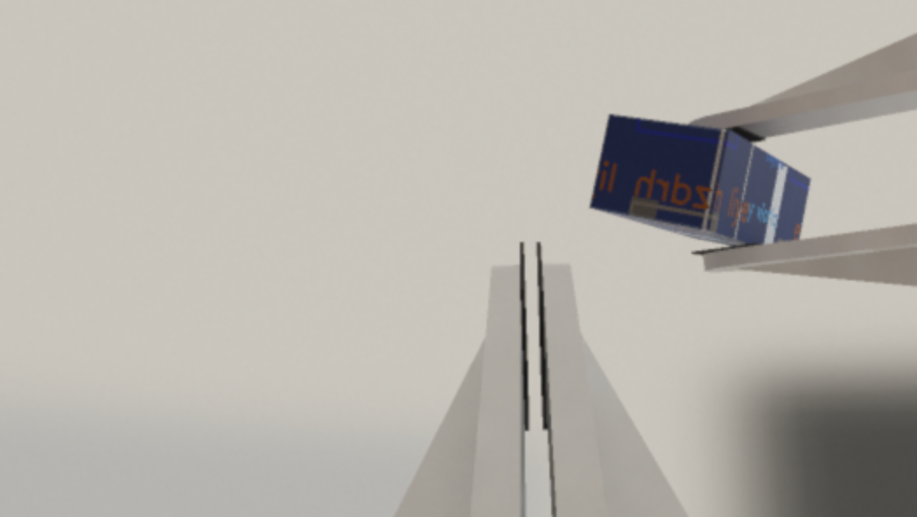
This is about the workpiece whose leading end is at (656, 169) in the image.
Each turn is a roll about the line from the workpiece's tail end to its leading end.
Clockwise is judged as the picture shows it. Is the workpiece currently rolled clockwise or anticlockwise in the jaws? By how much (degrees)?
19° clockwise

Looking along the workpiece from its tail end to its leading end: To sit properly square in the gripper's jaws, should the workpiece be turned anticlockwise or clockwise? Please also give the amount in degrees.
19° clockwise

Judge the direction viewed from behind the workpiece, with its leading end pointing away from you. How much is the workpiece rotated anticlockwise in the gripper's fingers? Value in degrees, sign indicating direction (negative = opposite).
19
